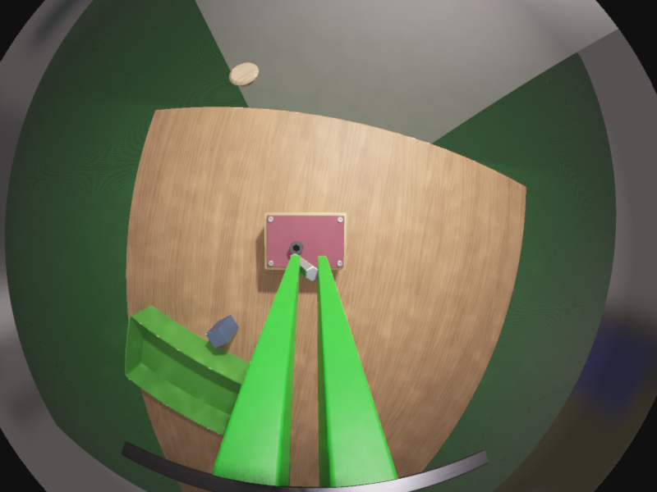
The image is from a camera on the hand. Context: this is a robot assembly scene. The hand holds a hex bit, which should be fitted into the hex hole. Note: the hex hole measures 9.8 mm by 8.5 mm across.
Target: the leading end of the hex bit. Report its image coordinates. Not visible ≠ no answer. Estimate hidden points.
(294, 258)
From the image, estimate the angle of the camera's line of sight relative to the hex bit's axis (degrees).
12 degrees
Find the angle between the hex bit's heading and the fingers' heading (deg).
29 degrees
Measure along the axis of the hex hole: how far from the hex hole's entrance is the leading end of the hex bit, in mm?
Can't tell exactly when looking along the axis: roughly 66 to 95 mm. A look from the side would settle it.
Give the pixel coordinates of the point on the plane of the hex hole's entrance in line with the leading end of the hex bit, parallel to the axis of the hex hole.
(299, 249)
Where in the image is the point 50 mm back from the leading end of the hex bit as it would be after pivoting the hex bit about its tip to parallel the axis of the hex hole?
(289, 268)
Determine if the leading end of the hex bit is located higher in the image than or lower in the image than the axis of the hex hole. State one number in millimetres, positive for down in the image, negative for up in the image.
1.2
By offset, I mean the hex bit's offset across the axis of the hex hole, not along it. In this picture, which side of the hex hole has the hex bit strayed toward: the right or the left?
It has strayed toward the right.
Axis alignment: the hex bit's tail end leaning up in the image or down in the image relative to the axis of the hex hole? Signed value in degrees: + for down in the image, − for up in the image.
0
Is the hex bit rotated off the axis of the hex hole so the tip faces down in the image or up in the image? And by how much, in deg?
0 degrees
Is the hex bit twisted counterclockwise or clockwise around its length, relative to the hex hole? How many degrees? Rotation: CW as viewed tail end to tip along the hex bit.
Can't tell exactly from this view: somewhere between 15 degrees clockwise and 17 degrees counterclockwise. A closer look or another angle would help.
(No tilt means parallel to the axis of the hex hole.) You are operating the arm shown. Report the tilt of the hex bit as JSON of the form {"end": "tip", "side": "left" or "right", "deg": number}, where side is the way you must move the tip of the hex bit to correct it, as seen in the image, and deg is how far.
{"end": "tip", "side": "right", "deg": 13}
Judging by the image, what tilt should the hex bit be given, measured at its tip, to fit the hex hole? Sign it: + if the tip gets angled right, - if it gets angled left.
13°
